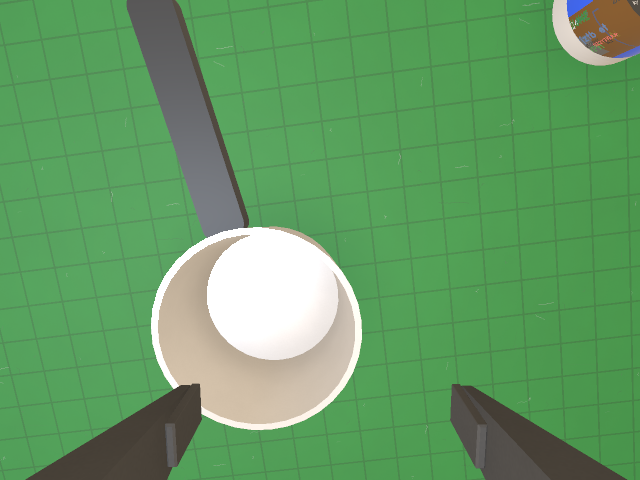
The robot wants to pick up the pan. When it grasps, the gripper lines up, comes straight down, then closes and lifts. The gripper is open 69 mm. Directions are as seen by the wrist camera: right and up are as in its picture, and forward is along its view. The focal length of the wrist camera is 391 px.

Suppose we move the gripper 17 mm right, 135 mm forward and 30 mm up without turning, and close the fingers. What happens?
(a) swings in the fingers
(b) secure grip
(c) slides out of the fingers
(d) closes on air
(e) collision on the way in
a

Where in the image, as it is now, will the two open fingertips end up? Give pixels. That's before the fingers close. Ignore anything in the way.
(294, 264) and (405, 263)

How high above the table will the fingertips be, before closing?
24 mm

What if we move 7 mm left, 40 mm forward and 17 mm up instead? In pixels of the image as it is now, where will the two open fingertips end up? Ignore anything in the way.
(214, 312) and (396, 312)

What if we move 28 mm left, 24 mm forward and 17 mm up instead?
(140, 322) and (343, 322)
